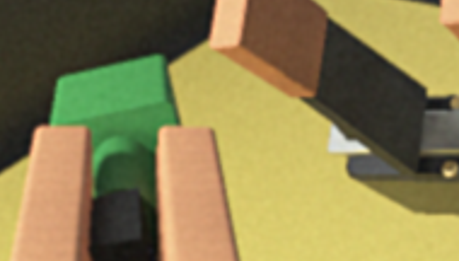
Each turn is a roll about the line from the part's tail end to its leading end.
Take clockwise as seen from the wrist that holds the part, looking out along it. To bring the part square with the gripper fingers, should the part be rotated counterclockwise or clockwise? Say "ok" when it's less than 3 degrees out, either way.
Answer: clockwise
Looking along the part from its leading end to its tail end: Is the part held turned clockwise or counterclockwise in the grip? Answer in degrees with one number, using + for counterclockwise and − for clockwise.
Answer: -14
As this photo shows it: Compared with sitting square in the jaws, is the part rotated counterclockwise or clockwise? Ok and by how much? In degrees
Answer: counterclockwise, 14 degrees
